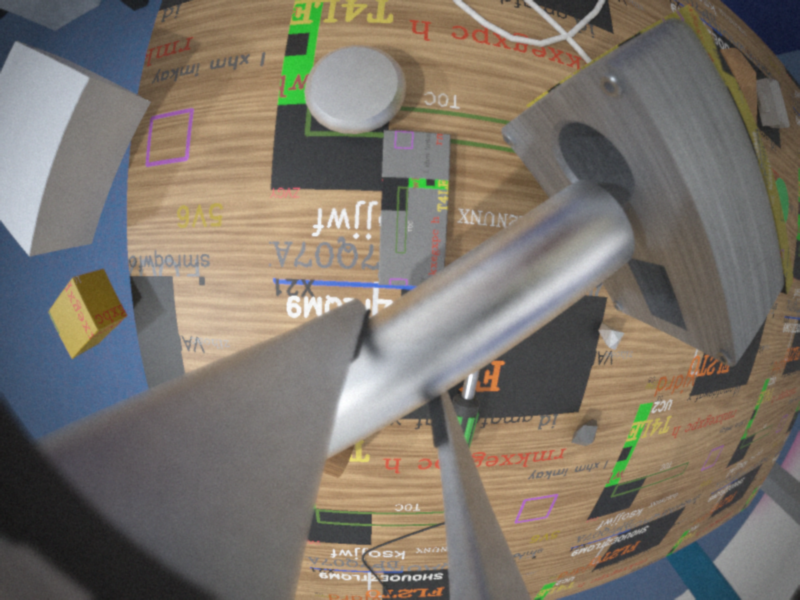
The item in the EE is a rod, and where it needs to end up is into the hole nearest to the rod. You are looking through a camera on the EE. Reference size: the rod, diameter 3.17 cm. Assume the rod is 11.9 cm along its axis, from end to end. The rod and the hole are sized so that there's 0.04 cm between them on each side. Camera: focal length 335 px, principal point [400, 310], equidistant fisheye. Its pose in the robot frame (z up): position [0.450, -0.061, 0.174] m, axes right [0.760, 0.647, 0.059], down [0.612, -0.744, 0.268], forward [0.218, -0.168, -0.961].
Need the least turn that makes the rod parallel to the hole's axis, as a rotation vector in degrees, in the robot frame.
[0, 0, 8]
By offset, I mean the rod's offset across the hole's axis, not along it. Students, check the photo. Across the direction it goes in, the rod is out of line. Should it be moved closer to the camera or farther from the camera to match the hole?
Closer
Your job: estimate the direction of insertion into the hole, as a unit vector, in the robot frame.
[0.14, 0.99, 0.00]
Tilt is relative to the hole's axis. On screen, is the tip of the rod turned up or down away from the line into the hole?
down
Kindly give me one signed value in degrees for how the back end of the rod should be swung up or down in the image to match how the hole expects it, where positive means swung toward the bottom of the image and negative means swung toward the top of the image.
+7°
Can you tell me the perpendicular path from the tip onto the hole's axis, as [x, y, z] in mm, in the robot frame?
[-16.2, 2.2, 0.8]
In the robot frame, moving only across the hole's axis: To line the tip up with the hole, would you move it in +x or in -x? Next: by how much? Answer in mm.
16.2 mm -x
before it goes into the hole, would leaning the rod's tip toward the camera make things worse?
no
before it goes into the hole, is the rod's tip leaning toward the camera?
no
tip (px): [600, 222]
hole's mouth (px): [591, 167]
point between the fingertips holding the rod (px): [400, 348]
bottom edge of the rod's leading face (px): [625, 262]
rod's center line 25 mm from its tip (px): [546, 261]
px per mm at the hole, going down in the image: 3.1
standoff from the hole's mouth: 8.4 mm
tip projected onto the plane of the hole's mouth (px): [614, 208]
